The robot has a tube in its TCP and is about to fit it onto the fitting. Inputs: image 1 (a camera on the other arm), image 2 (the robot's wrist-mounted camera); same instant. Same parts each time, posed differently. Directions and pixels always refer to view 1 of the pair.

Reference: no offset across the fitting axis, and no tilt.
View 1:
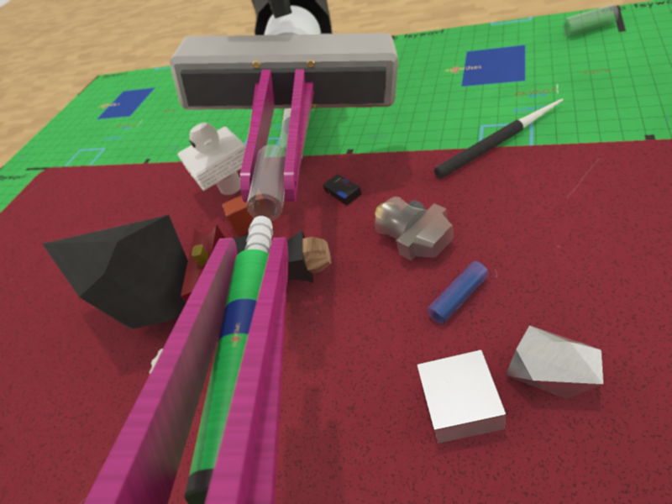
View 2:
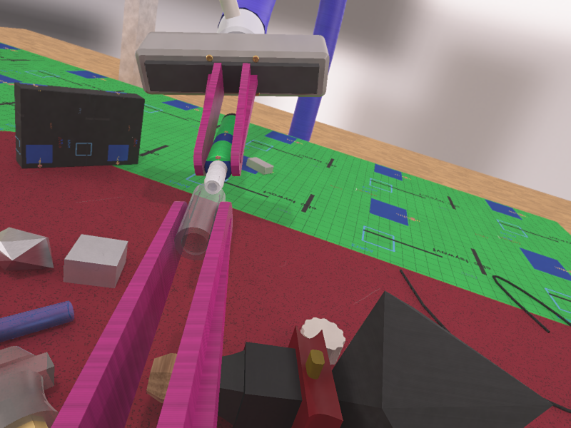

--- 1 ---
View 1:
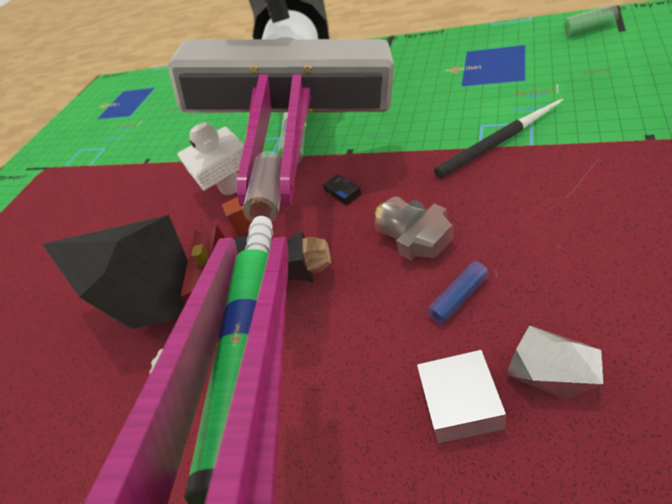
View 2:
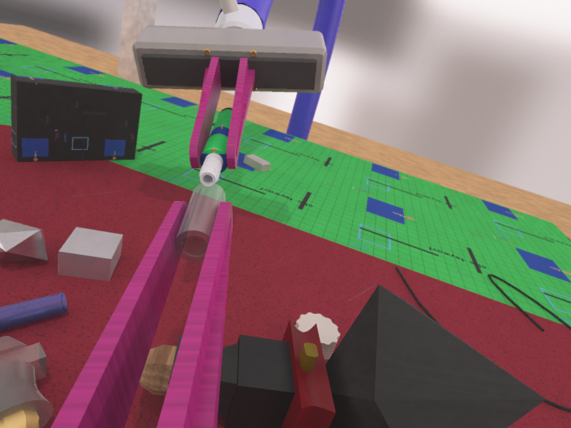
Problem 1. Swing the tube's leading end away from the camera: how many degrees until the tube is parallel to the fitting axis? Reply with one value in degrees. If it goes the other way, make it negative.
2
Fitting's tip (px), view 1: (262, 223)

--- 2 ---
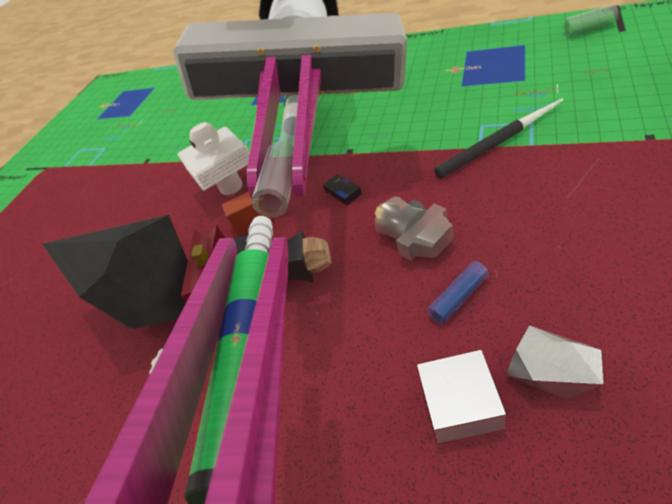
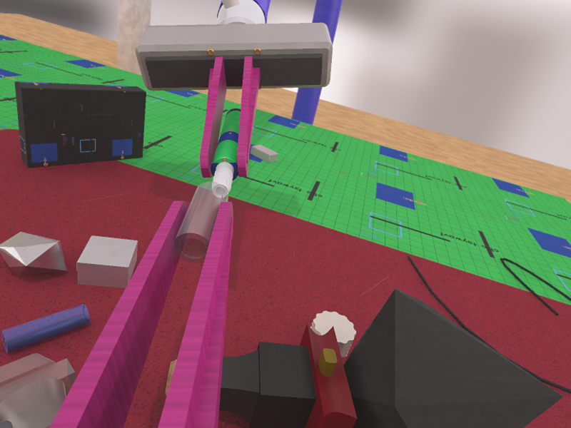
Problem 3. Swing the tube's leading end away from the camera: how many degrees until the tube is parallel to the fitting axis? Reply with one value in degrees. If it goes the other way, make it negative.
0
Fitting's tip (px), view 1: (262, 223)

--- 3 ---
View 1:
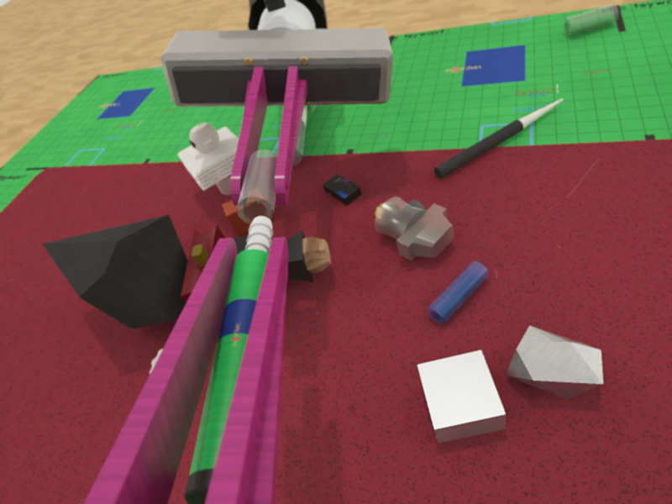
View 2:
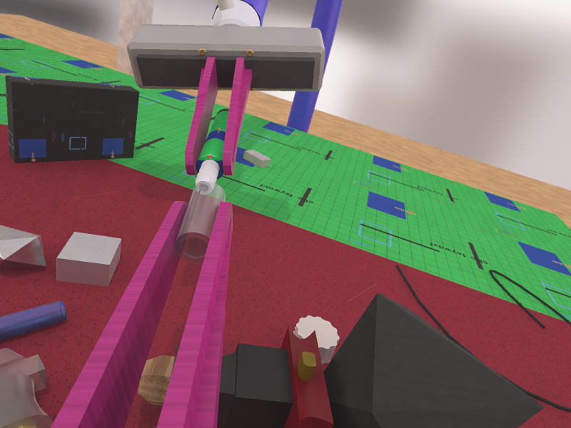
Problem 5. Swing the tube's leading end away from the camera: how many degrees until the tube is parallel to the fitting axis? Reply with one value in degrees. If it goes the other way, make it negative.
2
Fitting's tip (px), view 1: (262, 223)
